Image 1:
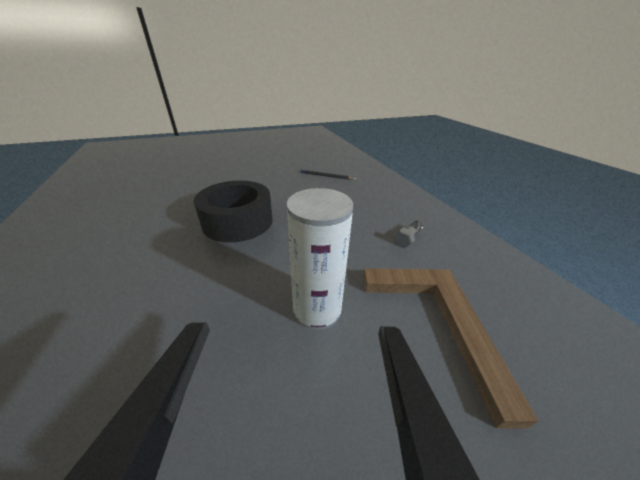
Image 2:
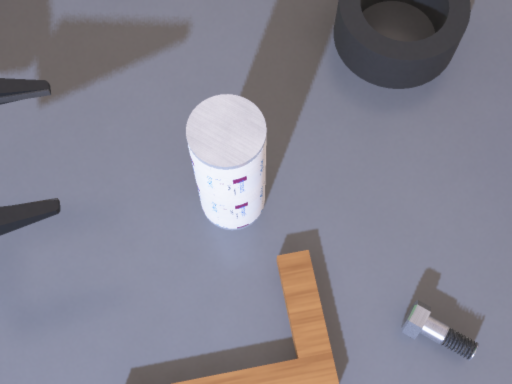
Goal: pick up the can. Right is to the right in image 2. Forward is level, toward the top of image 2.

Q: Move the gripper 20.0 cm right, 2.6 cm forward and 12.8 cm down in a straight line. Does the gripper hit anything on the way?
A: Yes.
